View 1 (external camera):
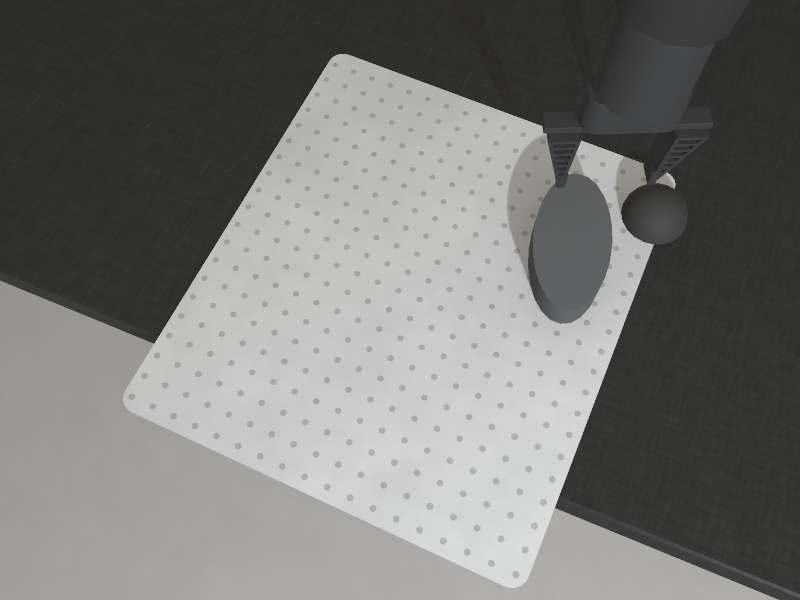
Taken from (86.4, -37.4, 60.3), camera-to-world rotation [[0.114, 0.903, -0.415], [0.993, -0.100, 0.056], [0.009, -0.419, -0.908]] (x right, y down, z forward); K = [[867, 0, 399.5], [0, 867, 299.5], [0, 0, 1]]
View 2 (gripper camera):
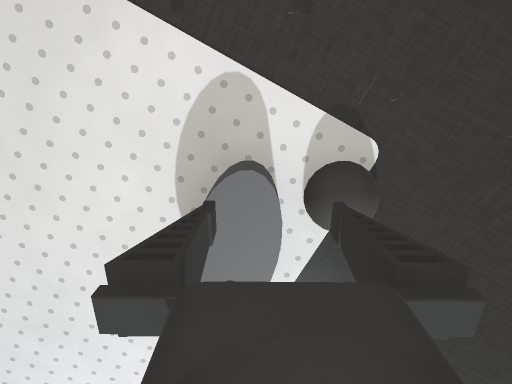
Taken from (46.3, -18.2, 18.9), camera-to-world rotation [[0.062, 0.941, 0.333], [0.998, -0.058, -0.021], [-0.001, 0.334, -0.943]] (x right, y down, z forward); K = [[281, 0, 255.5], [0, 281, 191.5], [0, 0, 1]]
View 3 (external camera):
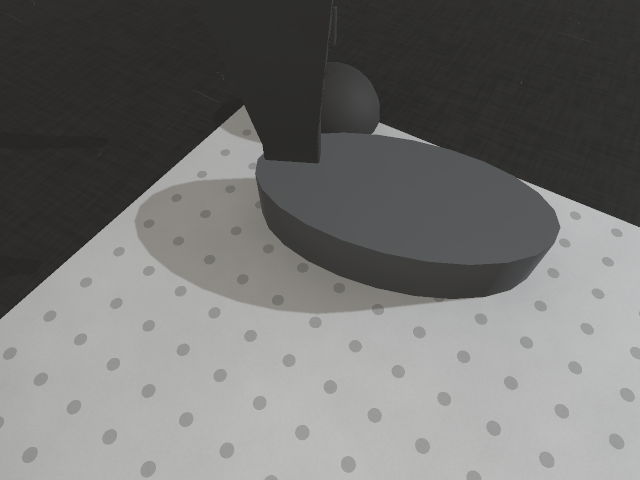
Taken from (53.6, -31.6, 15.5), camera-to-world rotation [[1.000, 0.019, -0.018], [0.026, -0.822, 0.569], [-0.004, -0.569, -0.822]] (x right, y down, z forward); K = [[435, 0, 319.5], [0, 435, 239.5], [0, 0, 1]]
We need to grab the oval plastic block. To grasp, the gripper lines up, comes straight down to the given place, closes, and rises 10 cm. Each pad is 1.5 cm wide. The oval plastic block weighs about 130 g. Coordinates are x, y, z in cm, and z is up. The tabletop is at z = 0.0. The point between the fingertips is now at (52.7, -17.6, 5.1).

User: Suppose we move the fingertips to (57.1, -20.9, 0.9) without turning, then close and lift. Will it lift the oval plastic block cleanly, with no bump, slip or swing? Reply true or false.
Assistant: false

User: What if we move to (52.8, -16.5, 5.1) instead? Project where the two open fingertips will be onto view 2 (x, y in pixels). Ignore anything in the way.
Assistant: (236, 217) and (351, 218)

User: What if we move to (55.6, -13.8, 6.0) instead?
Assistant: (290, 269) and (405, 270)
